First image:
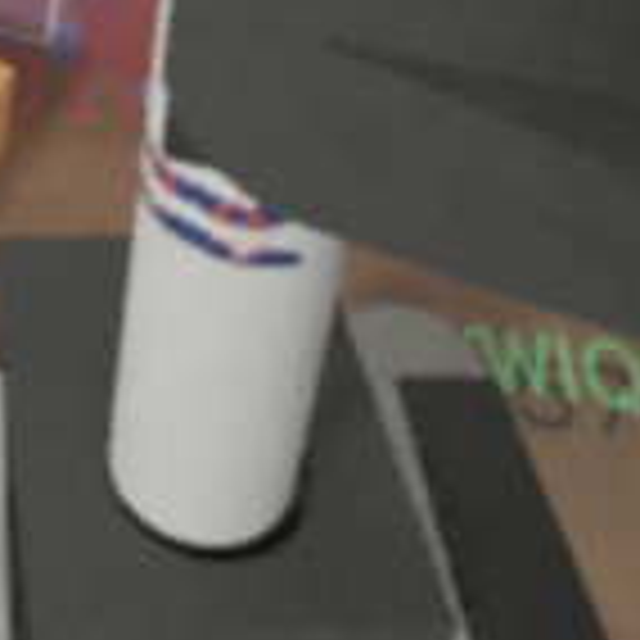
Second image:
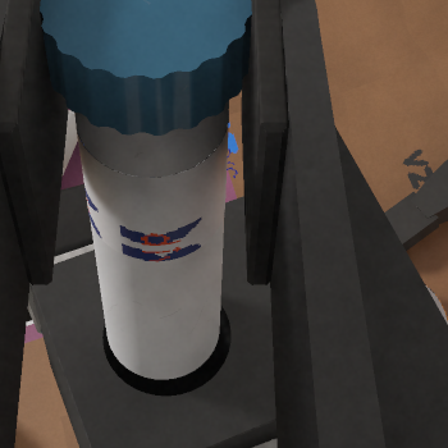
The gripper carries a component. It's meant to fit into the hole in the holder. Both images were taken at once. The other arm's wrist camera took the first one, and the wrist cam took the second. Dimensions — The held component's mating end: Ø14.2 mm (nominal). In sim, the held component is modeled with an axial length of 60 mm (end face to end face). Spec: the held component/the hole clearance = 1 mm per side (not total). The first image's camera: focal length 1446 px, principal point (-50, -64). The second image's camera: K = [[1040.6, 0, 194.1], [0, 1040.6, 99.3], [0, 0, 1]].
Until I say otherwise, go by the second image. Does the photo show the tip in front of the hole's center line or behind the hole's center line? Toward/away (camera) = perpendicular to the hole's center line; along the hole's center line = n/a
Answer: Behind
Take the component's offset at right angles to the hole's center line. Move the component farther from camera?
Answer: No
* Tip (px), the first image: (199, 470)
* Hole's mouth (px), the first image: (208, 469)
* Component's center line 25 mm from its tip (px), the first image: (238, 237)
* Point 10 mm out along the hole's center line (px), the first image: (223, 383)
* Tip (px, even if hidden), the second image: (163, 329)
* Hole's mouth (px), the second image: (166, 334)
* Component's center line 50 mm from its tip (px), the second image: (150, 73)
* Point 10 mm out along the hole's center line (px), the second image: (165, 296)
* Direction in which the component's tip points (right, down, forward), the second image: [0.00, 0.63, 0.78]
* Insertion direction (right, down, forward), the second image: [0.00, 0.62, 0.78]
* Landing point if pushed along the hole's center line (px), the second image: (163, 330)
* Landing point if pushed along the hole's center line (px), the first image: (199, 471)
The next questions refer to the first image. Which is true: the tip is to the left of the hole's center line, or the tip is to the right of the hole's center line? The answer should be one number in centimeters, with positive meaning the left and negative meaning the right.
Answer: +0.06
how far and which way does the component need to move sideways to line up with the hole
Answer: 0.6 mm right
